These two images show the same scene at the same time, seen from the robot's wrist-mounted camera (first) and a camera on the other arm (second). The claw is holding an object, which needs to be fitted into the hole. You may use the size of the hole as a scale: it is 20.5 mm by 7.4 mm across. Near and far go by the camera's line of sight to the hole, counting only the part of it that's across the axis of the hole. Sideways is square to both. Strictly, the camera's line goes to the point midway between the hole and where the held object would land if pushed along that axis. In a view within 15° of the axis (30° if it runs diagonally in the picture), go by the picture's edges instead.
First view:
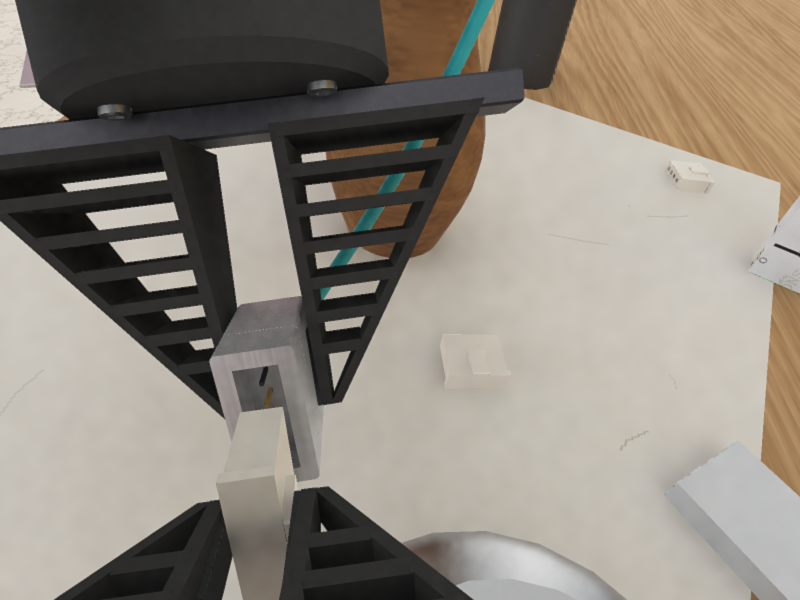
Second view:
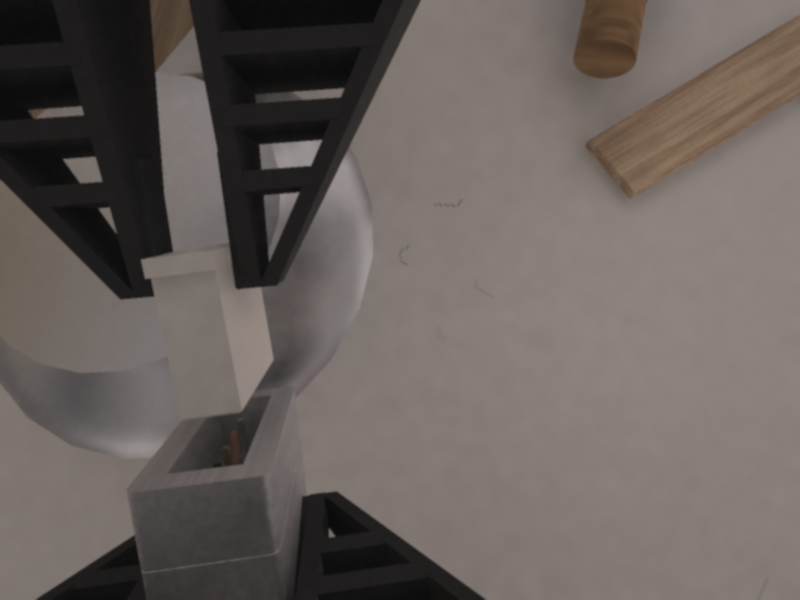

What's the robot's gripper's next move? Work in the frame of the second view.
Swing the object's tail end 3° right, pivoting on its leading end. Turn it 3° counterclockwise, as seen from its tail end. Shift the object 1.4 mm left and 5.2 mm toward the camera. Then push it straight in.

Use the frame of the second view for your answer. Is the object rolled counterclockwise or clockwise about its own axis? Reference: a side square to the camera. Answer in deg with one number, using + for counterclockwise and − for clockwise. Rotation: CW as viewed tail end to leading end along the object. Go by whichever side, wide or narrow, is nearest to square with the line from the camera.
-17
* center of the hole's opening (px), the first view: [267, 421]
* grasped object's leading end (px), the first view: [271, 460]
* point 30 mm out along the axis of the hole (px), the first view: [231, 570]
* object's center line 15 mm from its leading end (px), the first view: [261, 527]
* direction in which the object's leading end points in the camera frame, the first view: [-0.15, -0.33, 0.93]
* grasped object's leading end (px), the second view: [234, 387]
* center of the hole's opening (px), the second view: [228, 427]
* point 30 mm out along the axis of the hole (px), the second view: [191, 172]
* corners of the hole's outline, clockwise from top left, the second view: [217, 401], [271, 395], [243, 464], [167, 473]
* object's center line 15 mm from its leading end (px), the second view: [212, 273]
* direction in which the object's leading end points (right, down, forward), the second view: [0.12, 0.98, 0.18]
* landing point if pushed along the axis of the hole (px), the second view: [238, 411]
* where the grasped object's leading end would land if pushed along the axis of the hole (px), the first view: [273, 448]
